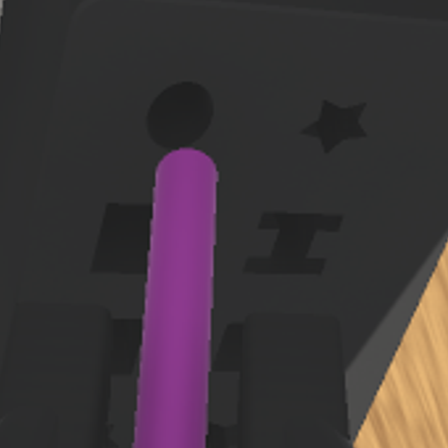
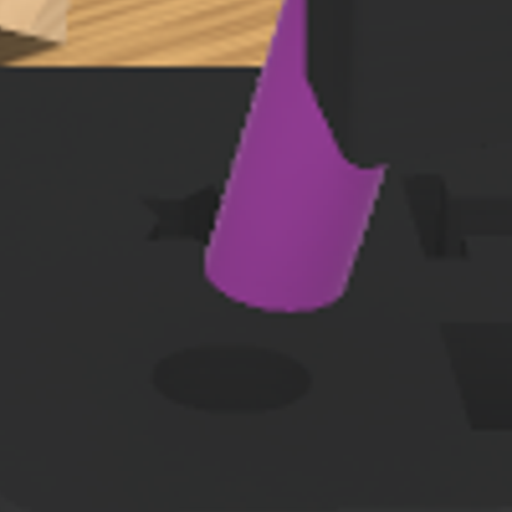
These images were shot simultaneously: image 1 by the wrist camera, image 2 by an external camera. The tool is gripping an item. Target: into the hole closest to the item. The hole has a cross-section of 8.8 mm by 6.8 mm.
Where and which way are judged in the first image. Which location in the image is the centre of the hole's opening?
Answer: [180, 116]
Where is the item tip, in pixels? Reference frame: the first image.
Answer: [186, 175]
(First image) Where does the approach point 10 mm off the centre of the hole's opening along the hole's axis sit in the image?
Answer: [197, 183]
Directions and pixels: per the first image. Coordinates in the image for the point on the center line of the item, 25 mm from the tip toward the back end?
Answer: [172, 400]
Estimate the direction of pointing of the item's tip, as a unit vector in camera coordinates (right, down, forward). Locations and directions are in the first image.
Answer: [0.01, -0.73, 0.68]
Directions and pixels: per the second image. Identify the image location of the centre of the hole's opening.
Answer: [231, 378]
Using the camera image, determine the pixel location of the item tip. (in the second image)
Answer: [275, 272]
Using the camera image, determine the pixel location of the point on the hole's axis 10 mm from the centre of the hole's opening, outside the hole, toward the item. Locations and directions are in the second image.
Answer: [241, 218]
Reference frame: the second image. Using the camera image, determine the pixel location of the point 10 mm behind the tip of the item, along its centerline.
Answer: [320, 130]
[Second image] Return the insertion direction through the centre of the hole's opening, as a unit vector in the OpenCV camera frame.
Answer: [-0.04, 0.92, 0.39]
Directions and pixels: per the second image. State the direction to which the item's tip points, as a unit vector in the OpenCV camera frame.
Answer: [-0.21, 0.82, 0.53]
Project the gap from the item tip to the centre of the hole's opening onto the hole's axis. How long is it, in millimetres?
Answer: 6.7 mm
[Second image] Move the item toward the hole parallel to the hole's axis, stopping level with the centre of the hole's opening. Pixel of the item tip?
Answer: [268, 378]
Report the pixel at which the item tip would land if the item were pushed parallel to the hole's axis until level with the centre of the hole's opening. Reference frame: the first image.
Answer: [175, 131]
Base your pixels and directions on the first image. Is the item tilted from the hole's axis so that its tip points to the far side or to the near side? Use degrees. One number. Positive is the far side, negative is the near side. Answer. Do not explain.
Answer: -4
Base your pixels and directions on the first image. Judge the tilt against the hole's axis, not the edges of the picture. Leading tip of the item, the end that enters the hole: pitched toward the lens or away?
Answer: Toward the lens
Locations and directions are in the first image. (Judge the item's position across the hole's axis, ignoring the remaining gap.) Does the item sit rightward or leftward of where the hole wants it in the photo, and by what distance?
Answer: Leftward, 0.8 mm
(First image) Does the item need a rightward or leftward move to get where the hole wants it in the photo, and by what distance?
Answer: Rightward, 0.8 mm
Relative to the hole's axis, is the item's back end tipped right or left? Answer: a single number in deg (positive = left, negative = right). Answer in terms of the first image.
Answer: +13
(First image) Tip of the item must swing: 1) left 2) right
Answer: 1
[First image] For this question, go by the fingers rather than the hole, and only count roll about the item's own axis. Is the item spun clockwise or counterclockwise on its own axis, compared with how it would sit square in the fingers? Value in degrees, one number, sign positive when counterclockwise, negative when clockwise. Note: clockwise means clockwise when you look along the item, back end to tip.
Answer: -3
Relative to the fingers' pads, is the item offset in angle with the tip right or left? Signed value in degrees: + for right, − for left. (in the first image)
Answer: 0
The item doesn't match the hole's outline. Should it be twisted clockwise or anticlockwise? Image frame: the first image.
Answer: clockwise
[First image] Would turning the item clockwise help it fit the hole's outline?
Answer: Yes.
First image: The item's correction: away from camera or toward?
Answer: Toward the camera.
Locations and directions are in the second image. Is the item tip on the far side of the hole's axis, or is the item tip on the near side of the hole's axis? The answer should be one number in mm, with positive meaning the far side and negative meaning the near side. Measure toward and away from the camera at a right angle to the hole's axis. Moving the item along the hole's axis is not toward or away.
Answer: +0.3
